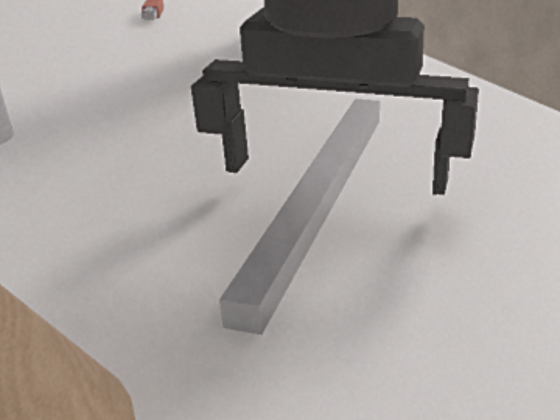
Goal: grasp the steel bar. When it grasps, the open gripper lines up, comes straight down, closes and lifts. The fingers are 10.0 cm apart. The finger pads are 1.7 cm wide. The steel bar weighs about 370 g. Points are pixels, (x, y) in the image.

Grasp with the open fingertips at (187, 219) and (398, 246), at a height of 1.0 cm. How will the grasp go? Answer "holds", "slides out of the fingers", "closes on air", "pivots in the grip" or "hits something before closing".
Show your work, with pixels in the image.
Way in: clear.
The fingers overlap it by 0.4 cm from their tips.
Width at the pads: 1.6 cm
Once gripped, the pads press on it head-on.
Weight: about 370 g
Center of mass: (319, 188), 4.6 cm horizontally from the middle of where it's gripped
The pads can hold that.
Answer: holds
